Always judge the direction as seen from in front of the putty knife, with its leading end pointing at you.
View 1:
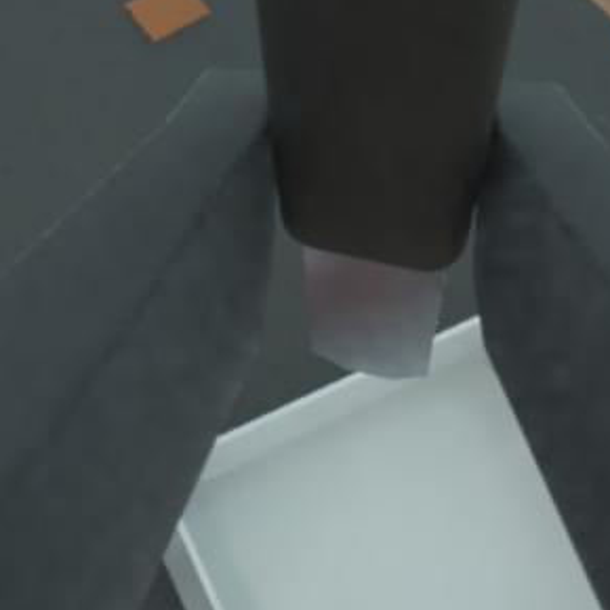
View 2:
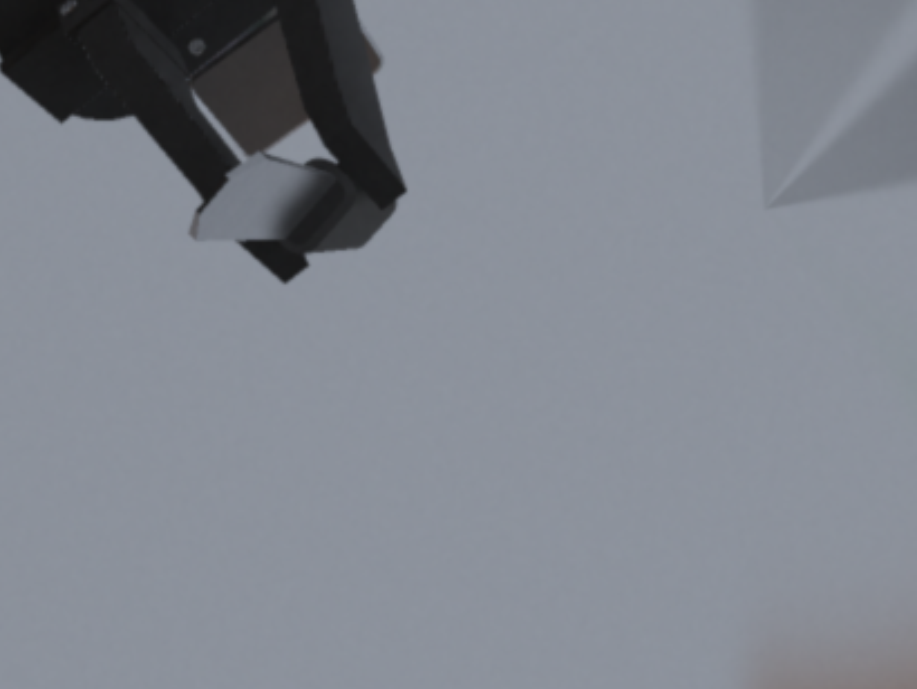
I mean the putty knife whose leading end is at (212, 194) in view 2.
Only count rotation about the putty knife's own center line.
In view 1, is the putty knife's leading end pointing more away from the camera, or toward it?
away
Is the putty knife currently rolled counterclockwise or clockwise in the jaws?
counterclockwise
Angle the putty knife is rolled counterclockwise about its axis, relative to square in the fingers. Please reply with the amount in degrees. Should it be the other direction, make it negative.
11
